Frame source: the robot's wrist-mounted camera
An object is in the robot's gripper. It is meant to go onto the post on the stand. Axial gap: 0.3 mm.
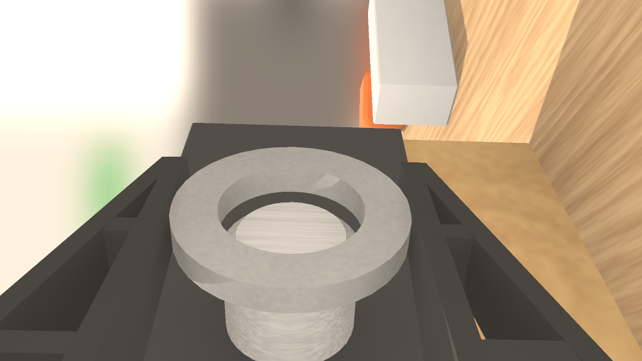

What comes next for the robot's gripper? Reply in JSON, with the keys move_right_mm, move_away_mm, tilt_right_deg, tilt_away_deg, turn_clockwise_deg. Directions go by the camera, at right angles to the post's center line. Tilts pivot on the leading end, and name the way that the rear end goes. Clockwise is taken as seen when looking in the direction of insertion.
{"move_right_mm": 0.0, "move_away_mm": -0.2, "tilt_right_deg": 0, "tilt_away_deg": 0, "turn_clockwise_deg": 0}

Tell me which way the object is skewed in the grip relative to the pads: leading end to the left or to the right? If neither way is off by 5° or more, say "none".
none
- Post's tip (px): (291, 233)
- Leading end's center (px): (291, 231)
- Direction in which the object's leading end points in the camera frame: [-0.04, 0.84, 0.54]
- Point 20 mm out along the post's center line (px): (292, 100)
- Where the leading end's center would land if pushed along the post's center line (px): (291, 233)
